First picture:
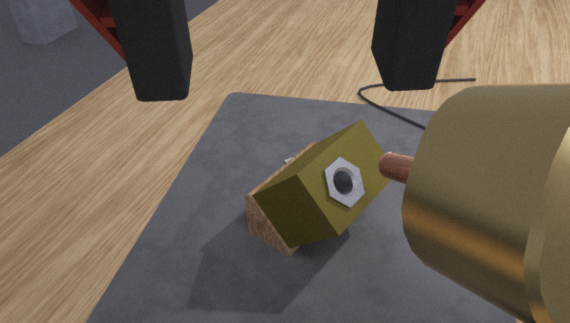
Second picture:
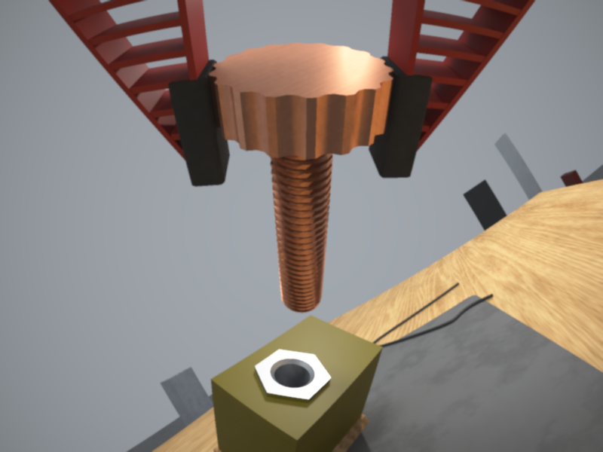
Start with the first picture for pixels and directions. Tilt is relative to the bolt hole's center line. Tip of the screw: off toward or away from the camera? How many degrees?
Away, 22°

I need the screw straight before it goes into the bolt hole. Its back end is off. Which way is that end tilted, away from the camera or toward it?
Toward the camera.

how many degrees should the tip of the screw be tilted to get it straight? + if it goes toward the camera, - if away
+22°

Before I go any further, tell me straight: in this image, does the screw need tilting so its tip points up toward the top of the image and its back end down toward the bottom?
No
